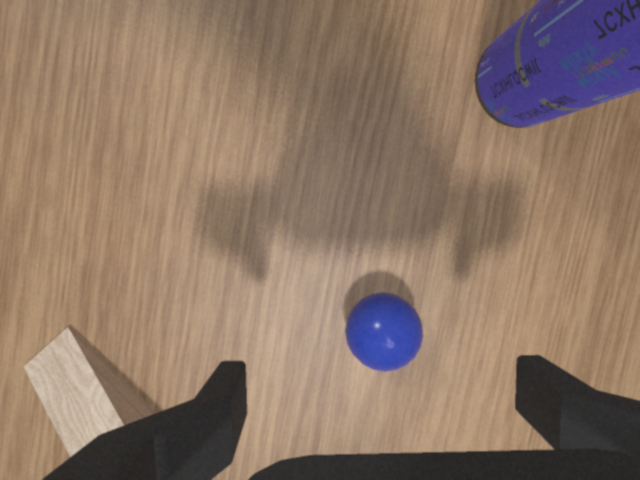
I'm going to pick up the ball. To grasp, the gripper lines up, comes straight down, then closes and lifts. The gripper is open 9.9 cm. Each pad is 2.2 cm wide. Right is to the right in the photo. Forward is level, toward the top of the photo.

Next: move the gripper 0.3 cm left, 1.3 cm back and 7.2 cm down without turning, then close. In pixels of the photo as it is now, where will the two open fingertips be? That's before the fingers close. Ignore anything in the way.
[262, 351] and [445, 348]

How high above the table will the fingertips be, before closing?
2.1 cm

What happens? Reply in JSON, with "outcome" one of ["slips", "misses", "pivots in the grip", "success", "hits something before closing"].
{"outcome": "success"}

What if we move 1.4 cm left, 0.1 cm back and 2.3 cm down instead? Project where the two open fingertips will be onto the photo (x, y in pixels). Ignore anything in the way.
[222, 367] and [457, 363]

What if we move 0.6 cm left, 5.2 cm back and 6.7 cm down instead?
[257, 427] and [441, 423]

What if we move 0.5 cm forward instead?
[247, 375] and [516, 370]

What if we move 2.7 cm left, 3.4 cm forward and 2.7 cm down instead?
[190, 283] and [424, 279]

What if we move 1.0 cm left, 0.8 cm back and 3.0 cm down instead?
[235, 376] and [460, 371]
